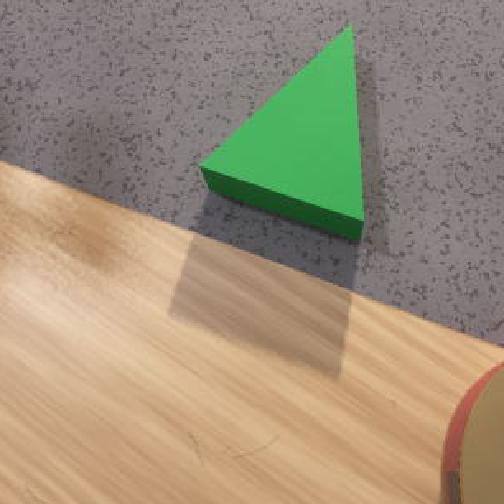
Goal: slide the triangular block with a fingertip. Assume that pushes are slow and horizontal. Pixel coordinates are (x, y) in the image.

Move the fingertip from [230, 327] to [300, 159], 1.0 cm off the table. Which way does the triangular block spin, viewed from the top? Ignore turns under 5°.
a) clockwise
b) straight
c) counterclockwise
b
